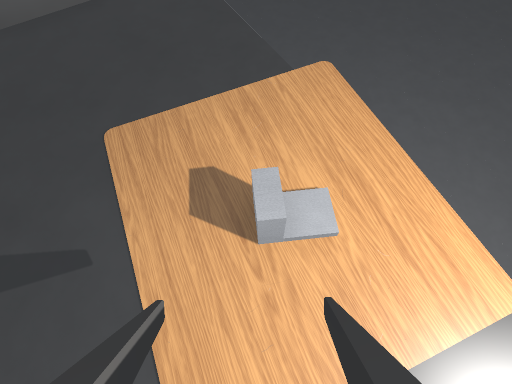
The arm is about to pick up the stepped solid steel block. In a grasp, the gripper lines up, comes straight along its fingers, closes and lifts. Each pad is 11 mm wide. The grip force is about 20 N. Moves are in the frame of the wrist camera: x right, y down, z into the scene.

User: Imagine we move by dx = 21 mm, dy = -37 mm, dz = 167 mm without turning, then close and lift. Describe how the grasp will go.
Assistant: It's held firmly, and lifts cleanly.

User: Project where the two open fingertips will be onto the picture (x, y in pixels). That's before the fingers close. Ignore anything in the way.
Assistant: (230, 214) and (308, 212)

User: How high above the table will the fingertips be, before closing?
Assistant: 29 mm
